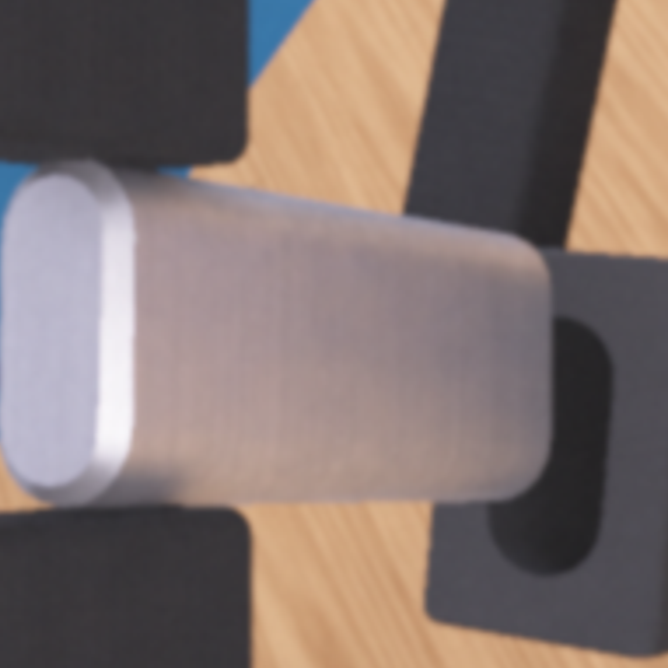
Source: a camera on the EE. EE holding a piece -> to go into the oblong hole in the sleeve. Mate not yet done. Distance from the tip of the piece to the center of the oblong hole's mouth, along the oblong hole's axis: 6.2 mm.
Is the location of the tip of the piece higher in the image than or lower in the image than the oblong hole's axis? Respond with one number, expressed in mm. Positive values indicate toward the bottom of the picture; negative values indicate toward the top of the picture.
-5
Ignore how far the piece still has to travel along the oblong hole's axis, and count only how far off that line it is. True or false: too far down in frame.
False
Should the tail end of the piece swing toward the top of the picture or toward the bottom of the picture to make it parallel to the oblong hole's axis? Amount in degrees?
1.3 deg down
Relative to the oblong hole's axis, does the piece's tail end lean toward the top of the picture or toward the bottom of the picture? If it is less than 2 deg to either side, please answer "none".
none
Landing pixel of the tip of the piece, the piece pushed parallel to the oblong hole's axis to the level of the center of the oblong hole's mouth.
(542, 368)
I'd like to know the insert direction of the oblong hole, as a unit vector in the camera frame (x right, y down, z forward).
[0.60, 0.03, 0.80]
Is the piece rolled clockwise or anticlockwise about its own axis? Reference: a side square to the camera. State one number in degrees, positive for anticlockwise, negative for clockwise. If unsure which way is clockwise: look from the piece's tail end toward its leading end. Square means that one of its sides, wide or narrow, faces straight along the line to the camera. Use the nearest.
4.5
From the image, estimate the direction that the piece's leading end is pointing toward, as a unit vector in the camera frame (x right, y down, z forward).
[0.59, 0.06, 0.80]
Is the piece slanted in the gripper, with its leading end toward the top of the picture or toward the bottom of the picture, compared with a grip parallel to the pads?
Down
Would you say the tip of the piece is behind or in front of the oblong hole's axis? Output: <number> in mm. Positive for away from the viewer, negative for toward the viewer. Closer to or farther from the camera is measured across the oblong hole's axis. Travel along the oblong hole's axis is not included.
0
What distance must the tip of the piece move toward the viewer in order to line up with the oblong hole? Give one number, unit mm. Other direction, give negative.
0
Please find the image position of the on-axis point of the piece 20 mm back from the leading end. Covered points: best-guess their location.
(340, 354)
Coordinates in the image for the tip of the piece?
(499, 367)
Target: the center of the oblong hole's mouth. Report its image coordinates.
(549, 446)
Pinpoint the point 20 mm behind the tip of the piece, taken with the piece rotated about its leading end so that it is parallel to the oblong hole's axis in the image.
(339, 362)
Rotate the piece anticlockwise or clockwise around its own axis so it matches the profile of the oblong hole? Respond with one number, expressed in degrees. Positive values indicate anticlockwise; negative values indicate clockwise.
-5.6
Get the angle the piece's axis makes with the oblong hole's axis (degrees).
1.3
